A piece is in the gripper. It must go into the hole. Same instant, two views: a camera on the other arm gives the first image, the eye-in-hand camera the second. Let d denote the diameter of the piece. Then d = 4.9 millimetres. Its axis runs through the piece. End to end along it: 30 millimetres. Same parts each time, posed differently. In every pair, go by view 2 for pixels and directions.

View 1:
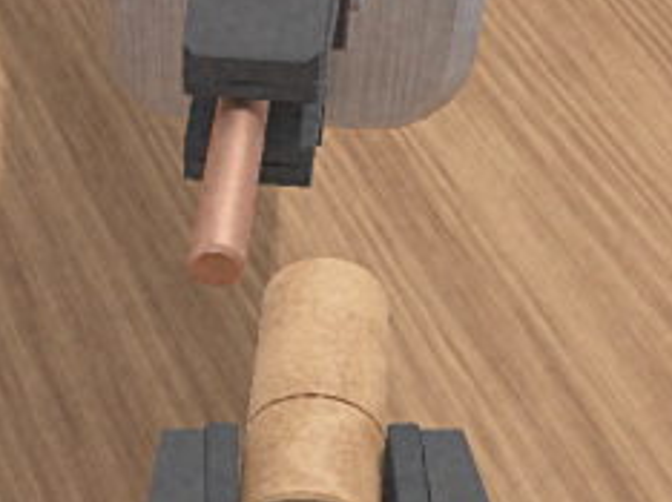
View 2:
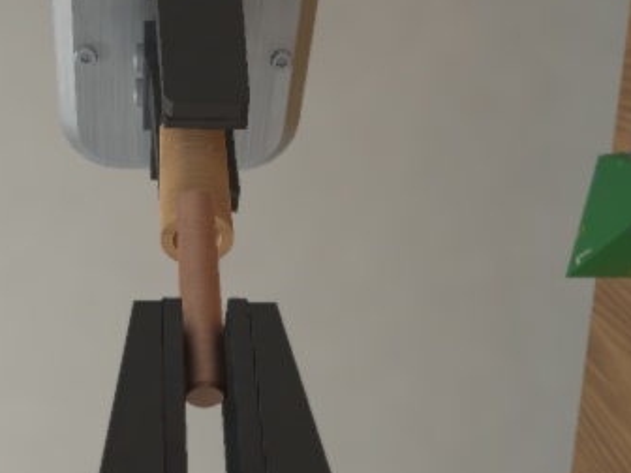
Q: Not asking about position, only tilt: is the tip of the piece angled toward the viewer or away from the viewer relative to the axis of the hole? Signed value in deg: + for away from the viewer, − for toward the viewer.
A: 0

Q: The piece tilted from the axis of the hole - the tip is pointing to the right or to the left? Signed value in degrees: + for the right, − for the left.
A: 0

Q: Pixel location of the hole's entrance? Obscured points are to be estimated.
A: [197, 240]

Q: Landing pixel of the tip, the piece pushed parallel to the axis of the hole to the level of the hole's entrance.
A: [194, 189]

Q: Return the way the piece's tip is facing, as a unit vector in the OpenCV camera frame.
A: [-0.01, -0.74, 0.67]

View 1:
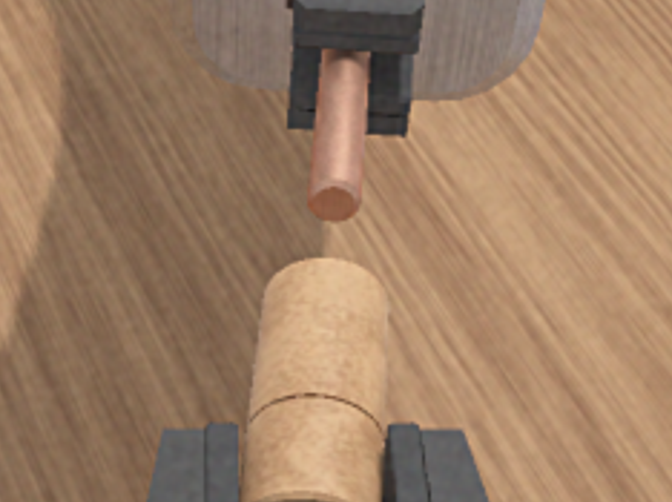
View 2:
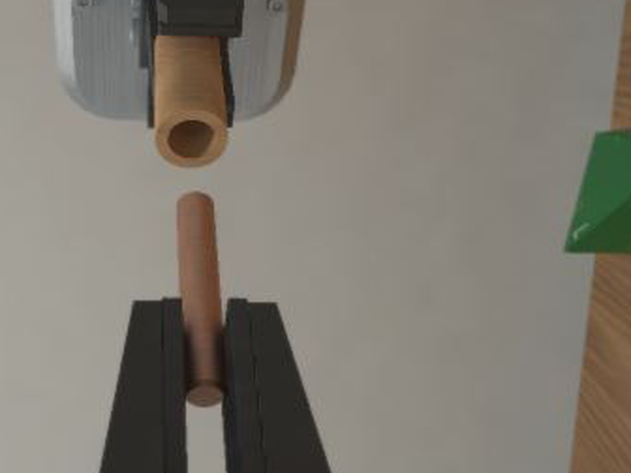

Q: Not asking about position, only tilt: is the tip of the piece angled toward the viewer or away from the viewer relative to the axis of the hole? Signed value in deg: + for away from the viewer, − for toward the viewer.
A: 0

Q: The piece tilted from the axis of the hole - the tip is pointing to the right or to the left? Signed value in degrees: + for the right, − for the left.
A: 0

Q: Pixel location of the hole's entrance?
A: [191, 139]

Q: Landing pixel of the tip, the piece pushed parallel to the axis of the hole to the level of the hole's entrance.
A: [191, 139]

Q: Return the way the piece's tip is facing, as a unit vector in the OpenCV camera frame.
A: [-0.01, -0.73, 0.68]

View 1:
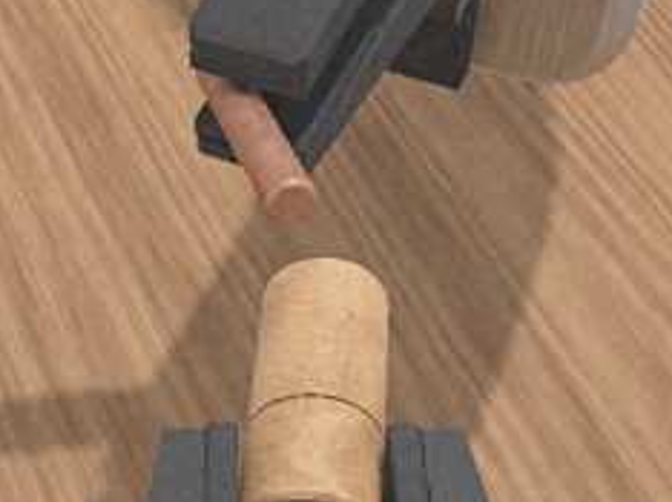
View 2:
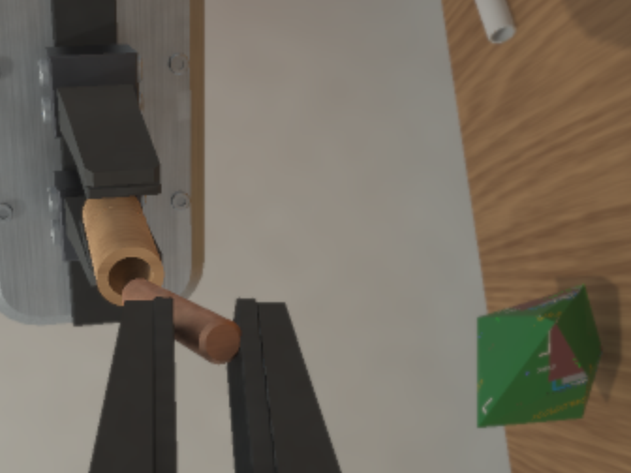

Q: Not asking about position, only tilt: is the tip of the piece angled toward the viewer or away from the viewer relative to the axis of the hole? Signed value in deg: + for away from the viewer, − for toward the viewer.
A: 17

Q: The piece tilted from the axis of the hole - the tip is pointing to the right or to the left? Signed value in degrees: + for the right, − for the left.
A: -13

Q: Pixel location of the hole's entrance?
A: [130, 277]

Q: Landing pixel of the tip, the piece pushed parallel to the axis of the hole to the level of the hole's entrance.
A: [126, 256]

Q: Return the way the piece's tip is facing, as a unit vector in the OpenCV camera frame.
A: [-0.32, -0.14, 0.94]
